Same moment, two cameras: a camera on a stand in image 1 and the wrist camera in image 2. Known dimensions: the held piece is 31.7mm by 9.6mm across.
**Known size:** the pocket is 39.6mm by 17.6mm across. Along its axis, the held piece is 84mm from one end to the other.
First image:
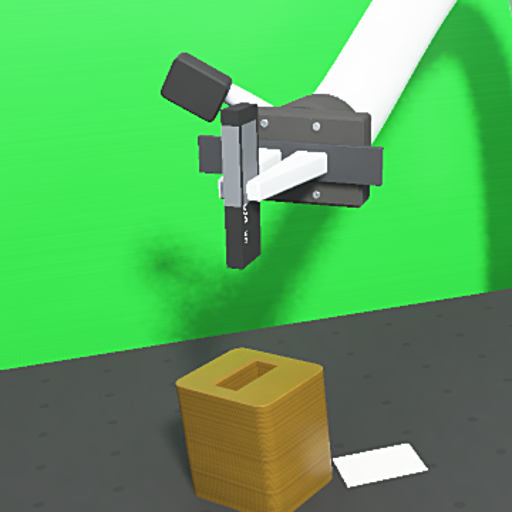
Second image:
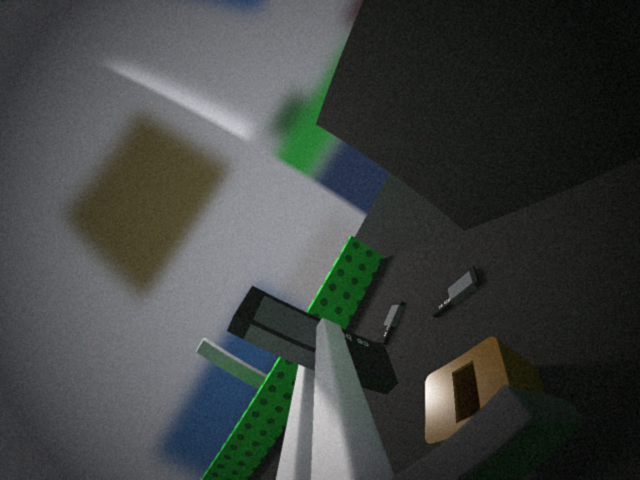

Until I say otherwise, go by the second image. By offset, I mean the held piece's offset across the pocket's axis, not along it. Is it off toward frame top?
No
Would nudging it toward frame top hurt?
No
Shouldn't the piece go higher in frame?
Yes
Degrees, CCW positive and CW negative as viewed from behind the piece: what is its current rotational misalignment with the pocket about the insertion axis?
21°
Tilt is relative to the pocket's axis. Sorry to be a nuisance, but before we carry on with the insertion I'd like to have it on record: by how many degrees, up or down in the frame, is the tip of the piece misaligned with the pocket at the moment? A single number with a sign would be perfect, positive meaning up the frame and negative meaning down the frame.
+5°
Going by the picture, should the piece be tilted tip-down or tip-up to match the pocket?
tip-down
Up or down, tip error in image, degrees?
Up 5°
